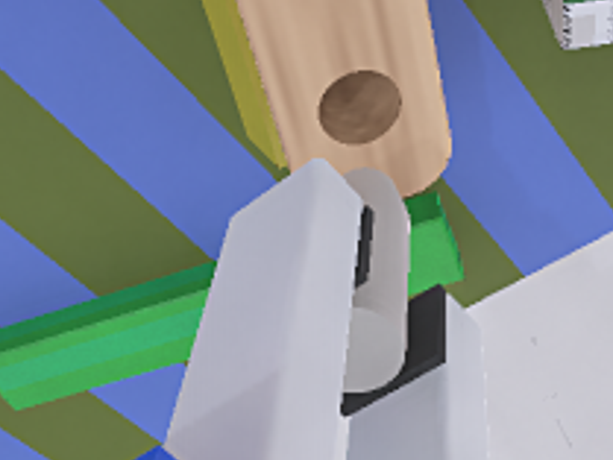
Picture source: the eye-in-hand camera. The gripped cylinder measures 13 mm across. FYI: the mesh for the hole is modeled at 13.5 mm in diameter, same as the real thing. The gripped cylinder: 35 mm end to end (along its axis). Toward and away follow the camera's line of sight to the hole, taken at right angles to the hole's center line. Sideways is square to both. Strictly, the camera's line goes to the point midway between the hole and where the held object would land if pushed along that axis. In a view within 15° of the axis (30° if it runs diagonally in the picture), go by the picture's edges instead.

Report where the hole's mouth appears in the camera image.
[359, 108]
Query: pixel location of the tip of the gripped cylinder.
[365, 195]
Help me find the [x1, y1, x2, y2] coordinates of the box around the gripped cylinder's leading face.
[334, 167, 397, 222]
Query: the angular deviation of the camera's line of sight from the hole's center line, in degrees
34
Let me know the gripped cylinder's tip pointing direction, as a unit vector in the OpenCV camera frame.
[0.09, -0.59, 0.80]
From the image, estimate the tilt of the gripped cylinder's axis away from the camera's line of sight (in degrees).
31
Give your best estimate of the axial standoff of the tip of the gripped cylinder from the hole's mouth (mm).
21.4
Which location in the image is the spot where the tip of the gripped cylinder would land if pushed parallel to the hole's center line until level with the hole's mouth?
[334, 117]
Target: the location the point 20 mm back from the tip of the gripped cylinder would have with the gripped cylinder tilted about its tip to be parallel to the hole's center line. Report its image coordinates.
[401, 284]
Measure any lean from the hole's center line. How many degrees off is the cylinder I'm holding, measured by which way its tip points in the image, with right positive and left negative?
14°
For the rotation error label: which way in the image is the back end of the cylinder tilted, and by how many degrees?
Left, 14°
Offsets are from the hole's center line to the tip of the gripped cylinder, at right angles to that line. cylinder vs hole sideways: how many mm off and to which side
4.3 mm, left
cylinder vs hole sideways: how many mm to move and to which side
4.3 mm, right
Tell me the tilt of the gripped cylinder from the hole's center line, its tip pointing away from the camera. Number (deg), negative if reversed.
11
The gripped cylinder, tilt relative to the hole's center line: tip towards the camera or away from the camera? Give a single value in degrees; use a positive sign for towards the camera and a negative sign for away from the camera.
-11
